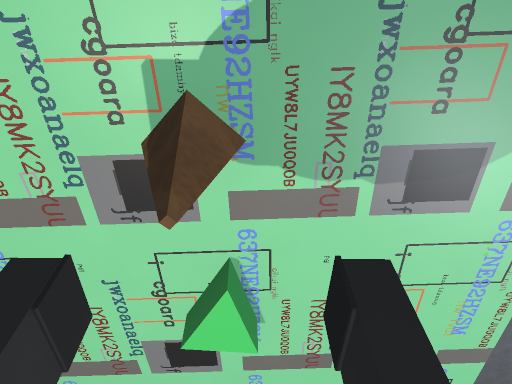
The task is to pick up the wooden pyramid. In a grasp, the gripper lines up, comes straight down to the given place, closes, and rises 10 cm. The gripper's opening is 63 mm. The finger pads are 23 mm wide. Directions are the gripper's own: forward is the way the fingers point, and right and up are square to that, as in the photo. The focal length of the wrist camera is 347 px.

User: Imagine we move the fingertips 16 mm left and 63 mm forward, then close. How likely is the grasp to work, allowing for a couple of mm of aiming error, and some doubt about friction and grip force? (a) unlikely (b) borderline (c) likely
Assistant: c

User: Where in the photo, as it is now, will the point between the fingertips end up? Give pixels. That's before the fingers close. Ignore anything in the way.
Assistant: (182, 167)

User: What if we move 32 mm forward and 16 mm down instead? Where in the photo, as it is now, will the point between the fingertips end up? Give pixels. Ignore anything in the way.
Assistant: (218, 249)

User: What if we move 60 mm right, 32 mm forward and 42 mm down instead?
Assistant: (369, 298)
